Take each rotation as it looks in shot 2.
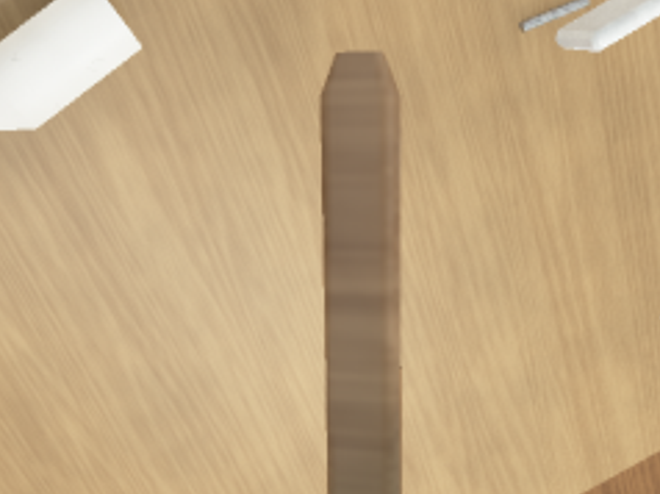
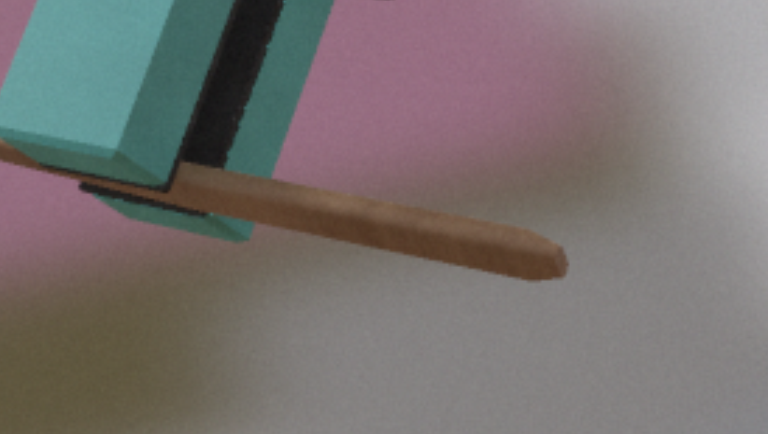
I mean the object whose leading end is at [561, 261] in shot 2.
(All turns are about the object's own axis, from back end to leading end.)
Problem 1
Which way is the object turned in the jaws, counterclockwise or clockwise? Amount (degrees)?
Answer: 16 deg clockwise
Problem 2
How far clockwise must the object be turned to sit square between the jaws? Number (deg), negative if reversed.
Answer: -16
